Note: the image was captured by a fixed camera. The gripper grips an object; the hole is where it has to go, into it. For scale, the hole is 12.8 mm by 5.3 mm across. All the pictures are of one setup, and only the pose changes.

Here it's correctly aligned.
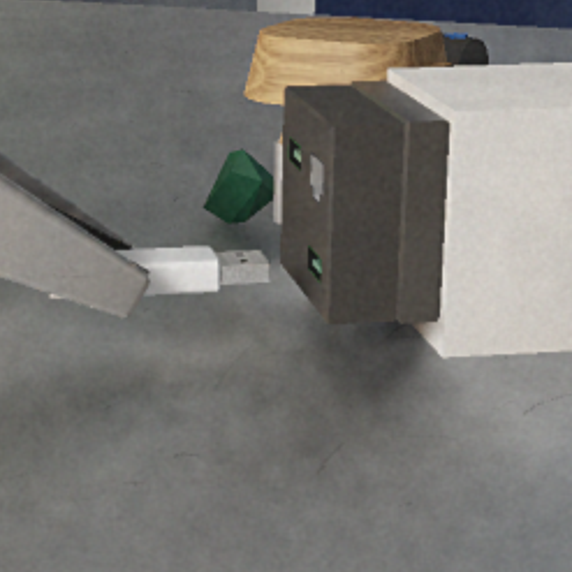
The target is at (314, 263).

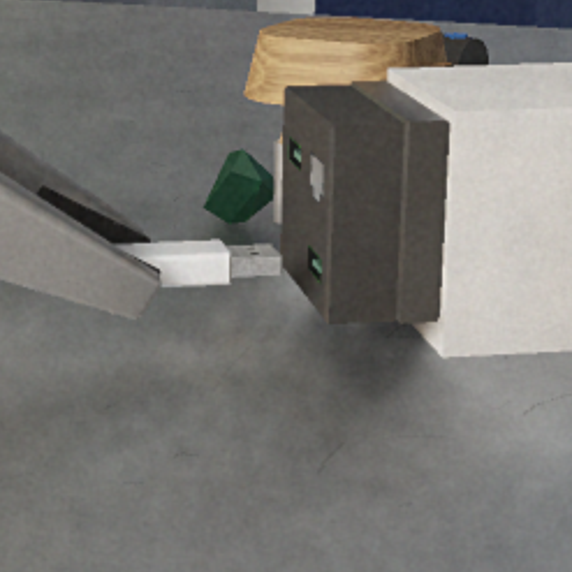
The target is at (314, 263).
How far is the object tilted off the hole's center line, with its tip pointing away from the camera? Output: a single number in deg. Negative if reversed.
0

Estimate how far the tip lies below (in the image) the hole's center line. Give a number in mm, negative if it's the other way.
-1.4

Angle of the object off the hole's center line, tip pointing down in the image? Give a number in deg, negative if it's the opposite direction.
0

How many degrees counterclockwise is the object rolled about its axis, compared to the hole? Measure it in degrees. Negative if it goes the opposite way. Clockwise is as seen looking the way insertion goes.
1
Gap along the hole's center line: 9.0 mm

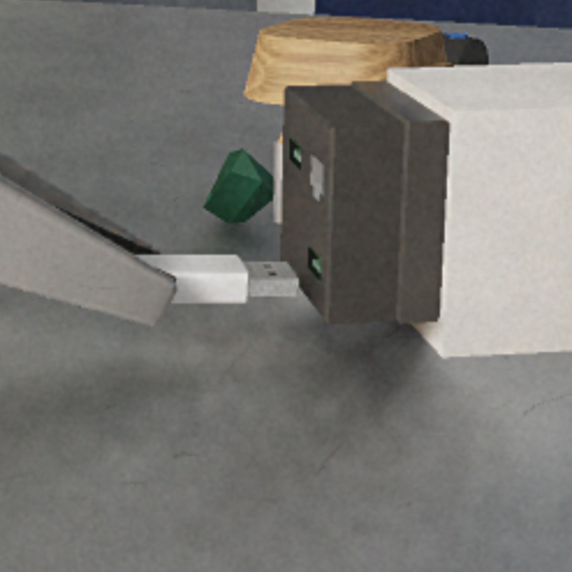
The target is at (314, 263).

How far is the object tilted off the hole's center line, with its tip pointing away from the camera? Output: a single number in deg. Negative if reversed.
2

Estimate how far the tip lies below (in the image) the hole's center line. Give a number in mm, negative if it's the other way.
3.4

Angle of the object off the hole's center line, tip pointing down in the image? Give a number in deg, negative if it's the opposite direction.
3

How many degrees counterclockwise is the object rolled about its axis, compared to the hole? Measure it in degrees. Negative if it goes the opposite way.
-4
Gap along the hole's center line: 5.2 mm

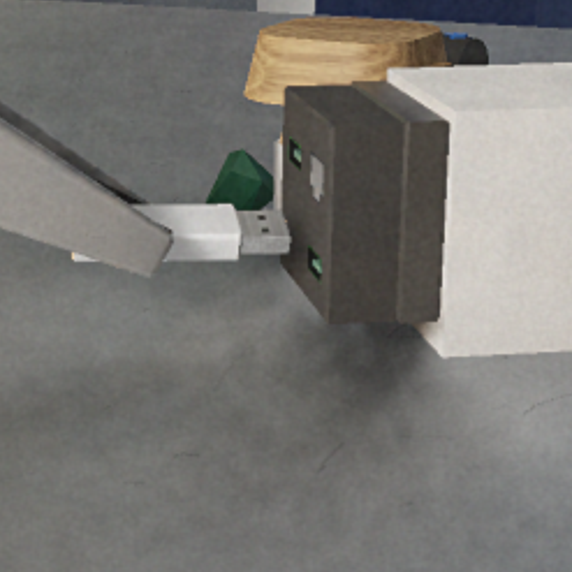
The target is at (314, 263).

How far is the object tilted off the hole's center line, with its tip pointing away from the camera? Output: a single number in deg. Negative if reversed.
0

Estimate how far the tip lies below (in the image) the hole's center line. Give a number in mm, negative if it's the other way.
-7.9

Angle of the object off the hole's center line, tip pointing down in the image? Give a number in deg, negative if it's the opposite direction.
2

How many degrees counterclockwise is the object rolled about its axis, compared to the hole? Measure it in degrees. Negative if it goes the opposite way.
-19
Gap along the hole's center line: 4.5 mm

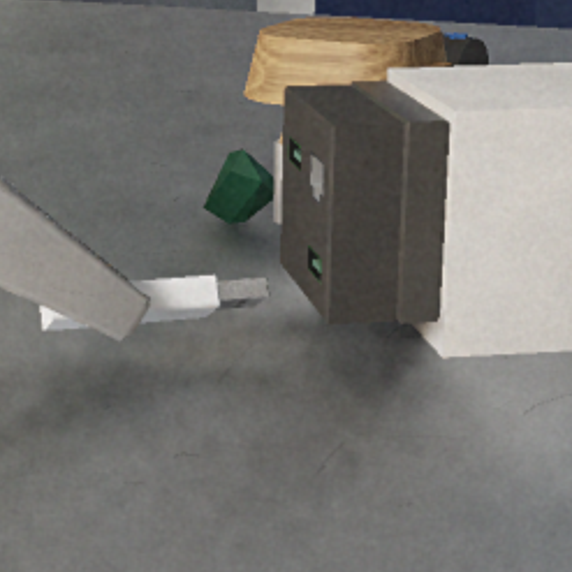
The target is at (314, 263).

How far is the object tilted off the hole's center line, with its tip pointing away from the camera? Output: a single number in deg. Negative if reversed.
5

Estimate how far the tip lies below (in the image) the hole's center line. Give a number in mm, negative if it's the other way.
6.0

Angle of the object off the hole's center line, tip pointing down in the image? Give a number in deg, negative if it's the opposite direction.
-2

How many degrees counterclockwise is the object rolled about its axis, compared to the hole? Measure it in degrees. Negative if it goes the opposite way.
29
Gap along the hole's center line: 12.7 mm

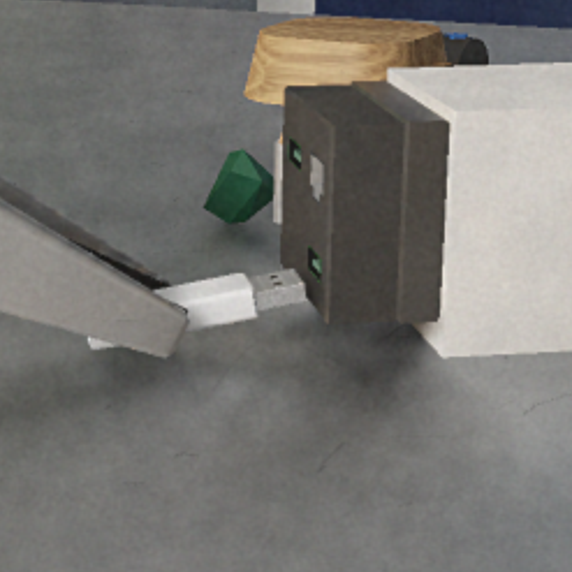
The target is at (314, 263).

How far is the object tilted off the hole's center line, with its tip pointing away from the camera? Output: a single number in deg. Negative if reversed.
-3

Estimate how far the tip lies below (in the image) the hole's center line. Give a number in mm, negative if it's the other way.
4.6

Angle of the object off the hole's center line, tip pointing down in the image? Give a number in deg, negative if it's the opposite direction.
-9

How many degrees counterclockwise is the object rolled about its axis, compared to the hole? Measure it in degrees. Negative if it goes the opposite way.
0
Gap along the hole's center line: 3.3 mm
